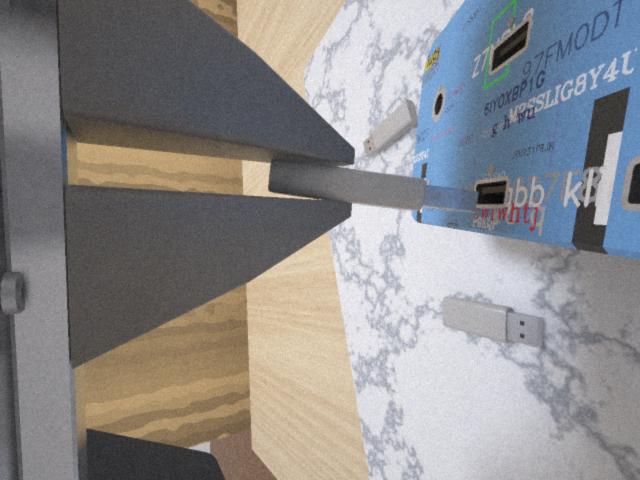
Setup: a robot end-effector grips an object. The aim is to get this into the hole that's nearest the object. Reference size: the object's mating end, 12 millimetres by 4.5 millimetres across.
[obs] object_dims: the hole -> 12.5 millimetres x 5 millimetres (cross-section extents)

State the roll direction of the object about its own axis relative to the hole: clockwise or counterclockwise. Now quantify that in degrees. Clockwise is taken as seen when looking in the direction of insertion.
0°
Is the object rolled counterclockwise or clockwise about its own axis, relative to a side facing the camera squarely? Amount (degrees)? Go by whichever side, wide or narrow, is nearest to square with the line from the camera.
4° counterclockwise
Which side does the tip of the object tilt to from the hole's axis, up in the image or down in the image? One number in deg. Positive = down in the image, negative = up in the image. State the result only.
3
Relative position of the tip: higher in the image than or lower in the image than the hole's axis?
lower
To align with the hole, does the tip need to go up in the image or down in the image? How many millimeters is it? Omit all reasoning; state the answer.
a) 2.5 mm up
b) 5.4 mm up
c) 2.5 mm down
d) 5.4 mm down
a
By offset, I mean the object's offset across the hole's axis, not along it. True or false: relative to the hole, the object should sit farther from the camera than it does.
False
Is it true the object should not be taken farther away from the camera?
Yes
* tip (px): (464, 202)
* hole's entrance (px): (489, 193)
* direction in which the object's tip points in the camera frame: [0.99, 0.12, 0.05]
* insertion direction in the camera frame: [1.00, 0.08, 0.03]
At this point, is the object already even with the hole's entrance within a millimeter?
no
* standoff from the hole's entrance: 4.3 mm
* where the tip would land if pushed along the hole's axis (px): (482, 203)
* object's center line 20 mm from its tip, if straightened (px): (379, 195)
